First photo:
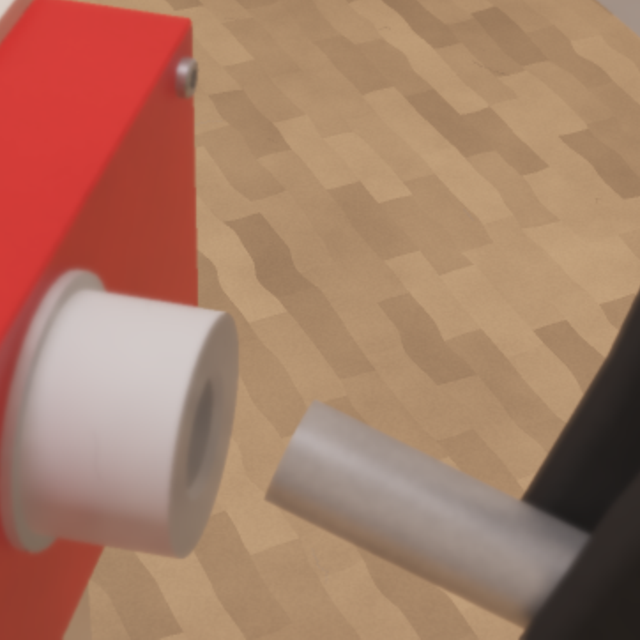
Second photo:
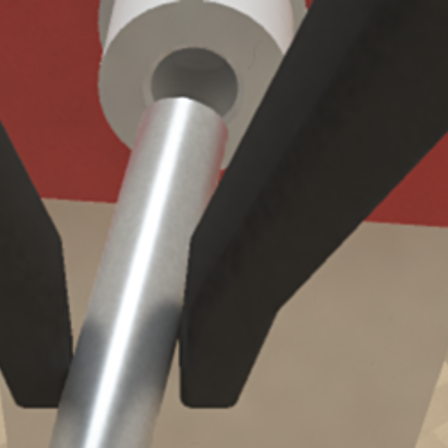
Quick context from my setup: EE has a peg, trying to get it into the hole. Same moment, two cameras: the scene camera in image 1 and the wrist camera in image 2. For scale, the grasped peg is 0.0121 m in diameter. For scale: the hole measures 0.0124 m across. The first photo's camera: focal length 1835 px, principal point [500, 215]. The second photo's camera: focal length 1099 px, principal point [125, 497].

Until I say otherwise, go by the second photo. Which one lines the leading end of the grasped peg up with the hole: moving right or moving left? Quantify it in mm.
0.6 mm right
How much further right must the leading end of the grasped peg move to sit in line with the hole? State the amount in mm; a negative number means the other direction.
0.6
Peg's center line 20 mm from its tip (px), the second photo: [151, 254]
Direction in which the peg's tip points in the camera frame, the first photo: [-0.90, -0.44, 0.02]
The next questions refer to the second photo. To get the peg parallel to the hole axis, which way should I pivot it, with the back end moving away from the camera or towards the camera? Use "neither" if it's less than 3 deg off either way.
Towards
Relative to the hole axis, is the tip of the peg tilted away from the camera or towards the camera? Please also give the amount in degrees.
16 deg towards
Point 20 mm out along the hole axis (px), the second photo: [182, 181]
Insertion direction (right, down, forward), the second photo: [0.11, -0.80, 0.59]
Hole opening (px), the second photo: [193, 91]
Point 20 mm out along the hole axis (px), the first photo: [384, 465]
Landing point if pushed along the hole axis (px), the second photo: [190, 88]
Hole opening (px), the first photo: [205, 435]
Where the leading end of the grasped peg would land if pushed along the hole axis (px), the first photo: [204, 434]
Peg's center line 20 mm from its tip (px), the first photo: [455, 531]
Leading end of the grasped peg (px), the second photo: [184, 129]
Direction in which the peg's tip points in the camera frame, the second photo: [0.23, -0.91, 0.33]
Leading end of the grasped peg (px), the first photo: [290, 449]
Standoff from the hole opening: 9.6 mm
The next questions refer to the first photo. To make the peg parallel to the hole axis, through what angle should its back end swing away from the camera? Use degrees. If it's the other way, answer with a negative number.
-6
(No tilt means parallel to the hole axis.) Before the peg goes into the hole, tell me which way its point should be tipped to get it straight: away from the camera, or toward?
Away
